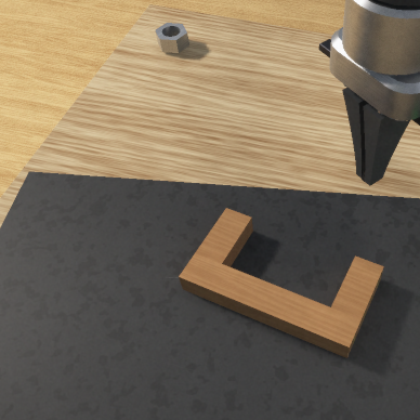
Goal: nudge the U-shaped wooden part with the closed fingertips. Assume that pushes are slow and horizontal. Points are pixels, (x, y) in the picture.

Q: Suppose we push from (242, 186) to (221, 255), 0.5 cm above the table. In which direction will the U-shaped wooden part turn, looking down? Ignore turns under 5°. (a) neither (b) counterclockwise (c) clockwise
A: b

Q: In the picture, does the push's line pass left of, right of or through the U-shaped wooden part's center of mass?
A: Left of it

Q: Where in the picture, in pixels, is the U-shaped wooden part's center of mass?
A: (277, 287)

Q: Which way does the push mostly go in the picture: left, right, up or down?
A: down
